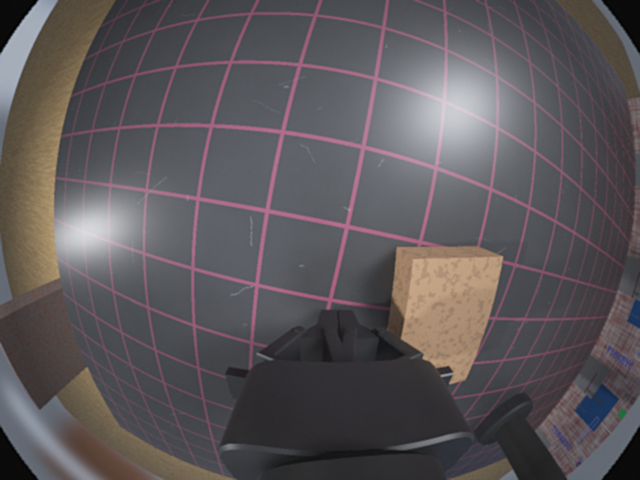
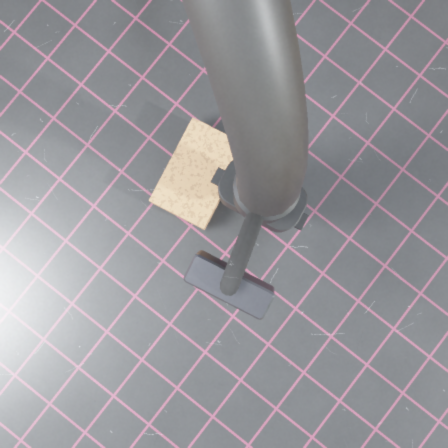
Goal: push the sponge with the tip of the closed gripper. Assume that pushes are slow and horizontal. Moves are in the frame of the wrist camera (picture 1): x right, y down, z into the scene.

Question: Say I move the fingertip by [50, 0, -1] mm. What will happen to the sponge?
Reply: It slides along with almost no turn.

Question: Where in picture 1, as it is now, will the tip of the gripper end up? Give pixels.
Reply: [413, 317]
